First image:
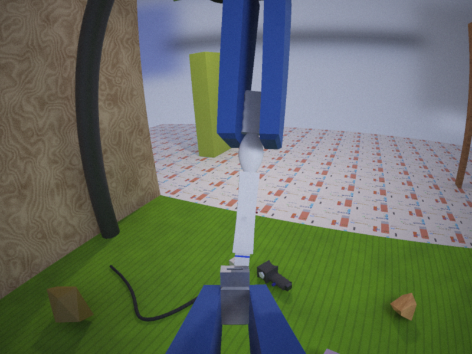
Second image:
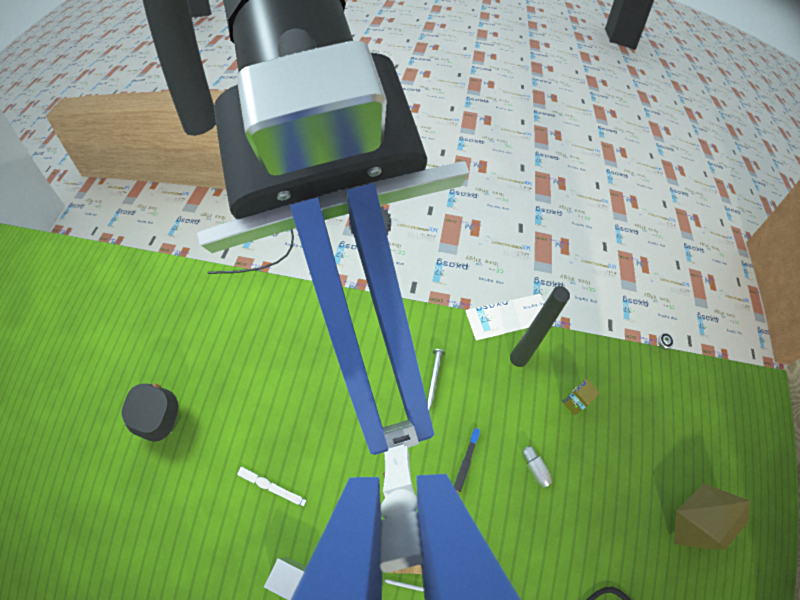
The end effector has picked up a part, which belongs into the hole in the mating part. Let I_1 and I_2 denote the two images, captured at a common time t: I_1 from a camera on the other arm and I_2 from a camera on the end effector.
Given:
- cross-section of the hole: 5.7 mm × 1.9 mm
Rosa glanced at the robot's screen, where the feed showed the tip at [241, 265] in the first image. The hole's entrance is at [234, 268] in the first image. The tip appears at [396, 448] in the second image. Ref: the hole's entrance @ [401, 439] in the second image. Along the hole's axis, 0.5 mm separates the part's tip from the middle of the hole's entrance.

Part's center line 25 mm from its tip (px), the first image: [247, 199]
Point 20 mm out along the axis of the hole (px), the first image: [234, 215]
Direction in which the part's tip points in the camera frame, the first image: [-0.09, 0.99, -0.13]
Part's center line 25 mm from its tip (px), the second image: [398, 477]
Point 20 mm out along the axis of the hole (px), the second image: [406, 448]
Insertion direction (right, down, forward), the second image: [-0.06, 0.18, 0.98]
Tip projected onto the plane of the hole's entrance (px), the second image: [396, 448]
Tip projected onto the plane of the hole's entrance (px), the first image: [241, 266]

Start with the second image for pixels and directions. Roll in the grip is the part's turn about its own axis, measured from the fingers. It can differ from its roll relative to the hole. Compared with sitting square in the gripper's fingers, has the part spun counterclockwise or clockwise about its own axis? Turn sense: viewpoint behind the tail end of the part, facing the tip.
Counterclockwise

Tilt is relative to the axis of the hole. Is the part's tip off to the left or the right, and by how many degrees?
The right, 2°

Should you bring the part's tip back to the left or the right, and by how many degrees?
The left, 2°

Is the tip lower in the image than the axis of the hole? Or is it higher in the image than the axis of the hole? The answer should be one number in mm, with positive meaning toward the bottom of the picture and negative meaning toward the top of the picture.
3

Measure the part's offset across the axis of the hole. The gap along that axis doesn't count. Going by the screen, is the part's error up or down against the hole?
The error is down on the screen.

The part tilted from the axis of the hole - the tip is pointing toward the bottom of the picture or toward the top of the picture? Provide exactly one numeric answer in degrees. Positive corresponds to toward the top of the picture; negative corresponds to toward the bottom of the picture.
11

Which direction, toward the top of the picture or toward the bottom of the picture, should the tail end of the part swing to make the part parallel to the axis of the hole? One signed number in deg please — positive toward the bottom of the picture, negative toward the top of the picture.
-11

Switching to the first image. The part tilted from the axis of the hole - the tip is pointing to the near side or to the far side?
Near side

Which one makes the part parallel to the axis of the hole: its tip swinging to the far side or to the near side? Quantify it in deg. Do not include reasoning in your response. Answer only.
10° to the far side
